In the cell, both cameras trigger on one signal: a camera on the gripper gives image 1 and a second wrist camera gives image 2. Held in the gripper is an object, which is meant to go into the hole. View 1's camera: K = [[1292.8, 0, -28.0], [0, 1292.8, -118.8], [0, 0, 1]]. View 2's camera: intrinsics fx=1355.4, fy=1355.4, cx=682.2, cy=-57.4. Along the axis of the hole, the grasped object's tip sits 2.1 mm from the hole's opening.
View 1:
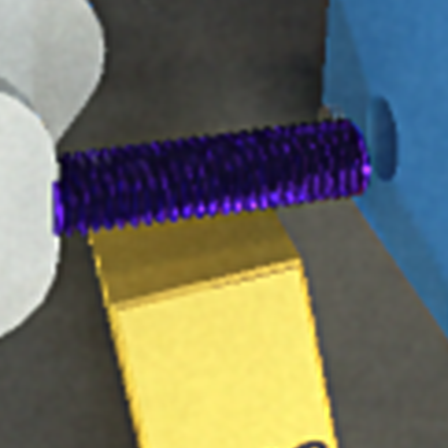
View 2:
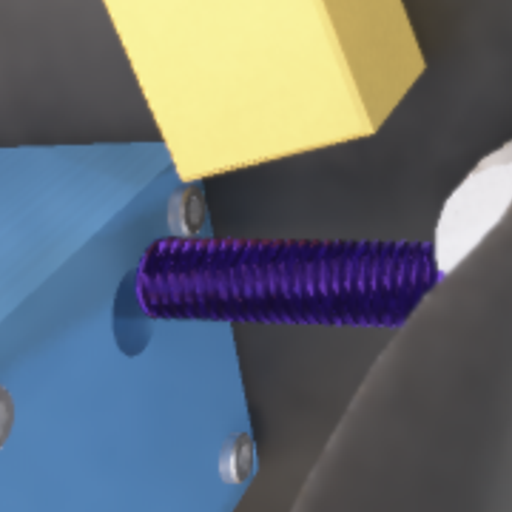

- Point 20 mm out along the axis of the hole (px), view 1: [179, 147]
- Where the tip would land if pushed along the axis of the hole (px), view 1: [373, 155]
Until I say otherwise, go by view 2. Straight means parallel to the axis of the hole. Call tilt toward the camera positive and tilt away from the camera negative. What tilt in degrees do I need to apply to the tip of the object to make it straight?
+6.8°
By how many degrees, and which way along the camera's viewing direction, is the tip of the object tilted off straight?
6.8° away from the camera
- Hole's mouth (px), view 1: [381, 137]
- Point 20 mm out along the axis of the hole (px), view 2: [334, 306]
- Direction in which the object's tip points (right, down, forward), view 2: [-0.97, 0.04, 0.24]
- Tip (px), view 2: [158, 277]
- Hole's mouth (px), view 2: [135, 311]
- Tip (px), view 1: [353, 156]
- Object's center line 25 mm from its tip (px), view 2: [395, 284]
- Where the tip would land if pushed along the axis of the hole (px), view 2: [138, 277]
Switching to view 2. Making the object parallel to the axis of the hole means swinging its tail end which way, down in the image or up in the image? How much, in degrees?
Up, 2.7°
